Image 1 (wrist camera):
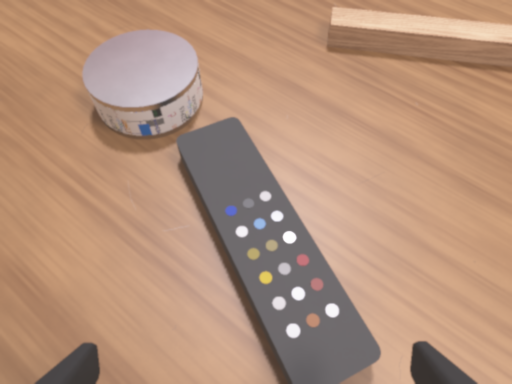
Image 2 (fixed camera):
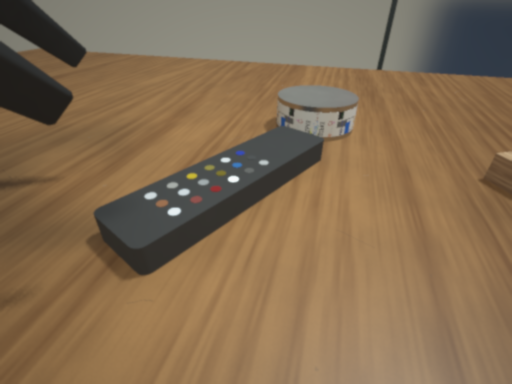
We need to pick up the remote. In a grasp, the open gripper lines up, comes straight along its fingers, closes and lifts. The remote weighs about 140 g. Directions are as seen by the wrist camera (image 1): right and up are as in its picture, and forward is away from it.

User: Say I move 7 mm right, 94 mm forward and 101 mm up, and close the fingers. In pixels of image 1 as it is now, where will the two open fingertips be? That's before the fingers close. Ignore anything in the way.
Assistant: (175, 119) and (358, 118)

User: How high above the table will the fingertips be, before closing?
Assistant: 59 mm

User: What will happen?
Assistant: The fingers miss it, and close on air.

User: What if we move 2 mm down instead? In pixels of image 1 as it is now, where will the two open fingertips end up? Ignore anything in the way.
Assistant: (98, 365) and (411, 364)

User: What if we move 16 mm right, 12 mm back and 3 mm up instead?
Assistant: (134, 364) and (477, 363)

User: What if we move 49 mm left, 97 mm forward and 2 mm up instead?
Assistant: (83, 284) and (263, 283)

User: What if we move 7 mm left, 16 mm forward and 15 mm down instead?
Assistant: (99, 379) and (377, 378)

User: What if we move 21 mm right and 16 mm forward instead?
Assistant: (169, 341) and (447, 339)

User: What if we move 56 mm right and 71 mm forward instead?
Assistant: (258, 300) and (461, 299)
